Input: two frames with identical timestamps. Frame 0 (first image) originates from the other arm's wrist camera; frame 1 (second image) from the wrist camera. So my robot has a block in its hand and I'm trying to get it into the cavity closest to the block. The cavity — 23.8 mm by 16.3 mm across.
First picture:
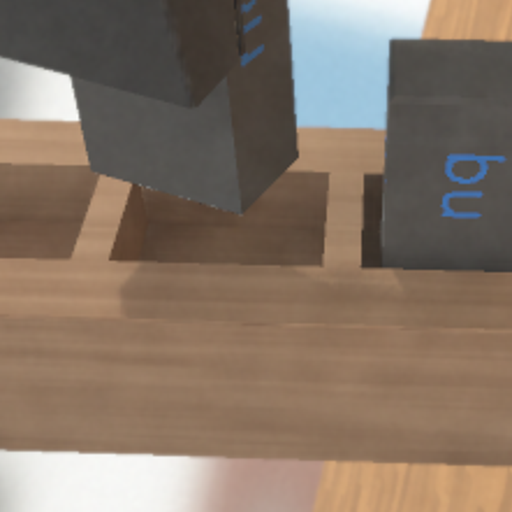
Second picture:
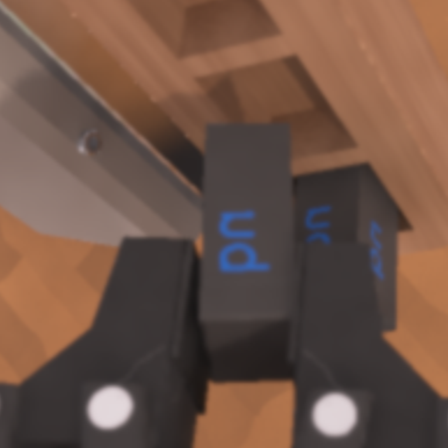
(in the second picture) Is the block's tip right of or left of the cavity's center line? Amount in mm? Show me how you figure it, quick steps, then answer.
Leading end at (250, 163), cavity at (280, 114)
Gap along the axis ≈ 9.3 mm
Pushed straight in, it lands at (256, 111)
Its miss has a component of 24.5 px left
Scale that way ≈ 6.7 px/mm
Offset = 24.5 / 6.7 = 3.7 mm
So: Left, 3.7 mm

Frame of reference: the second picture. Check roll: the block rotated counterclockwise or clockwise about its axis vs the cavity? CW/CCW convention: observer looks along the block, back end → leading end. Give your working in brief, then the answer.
Across its leading end, its midline runs from (214, 163) to (286, 162)
Matched to the cavity, that would run from (218, 172) to (282, 153)
So it's rolled about 25° clockwise
So: Clockwise

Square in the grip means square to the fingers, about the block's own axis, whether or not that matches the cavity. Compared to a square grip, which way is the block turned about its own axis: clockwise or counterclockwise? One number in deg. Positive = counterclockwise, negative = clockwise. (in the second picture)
-4

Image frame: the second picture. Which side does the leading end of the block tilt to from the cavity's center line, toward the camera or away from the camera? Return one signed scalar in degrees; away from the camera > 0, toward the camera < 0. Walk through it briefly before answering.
If it were straight, the block would be seen about 57° from end-on
It's seen about 52° from end-on
Its back end leans 57 - 52 = 5° toward the camera, so its leading end points away from the camera
So: 5

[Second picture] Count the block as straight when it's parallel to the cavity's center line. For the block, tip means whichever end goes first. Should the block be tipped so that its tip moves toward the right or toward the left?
Its tip should move toward the right.

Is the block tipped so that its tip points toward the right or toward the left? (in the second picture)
Its tip points toward the left.
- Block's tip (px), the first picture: (195, 169)
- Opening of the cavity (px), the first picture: (224, 214)
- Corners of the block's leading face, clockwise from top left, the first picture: (99, 174), (157, 129), (292, 164), (240, 214)
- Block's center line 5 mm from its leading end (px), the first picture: (190, 128)
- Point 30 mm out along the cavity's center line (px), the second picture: (263, 294)
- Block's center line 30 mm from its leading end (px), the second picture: (250, 348)
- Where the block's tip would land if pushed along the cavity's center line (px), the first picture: (204, 232)

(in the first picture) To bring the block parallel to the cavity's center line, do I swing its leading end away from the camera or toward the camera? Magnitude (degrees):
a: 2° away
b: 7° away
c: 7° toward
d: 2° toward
b

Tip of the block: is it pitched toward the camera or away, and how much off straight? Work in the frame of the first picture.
Toward, 7°
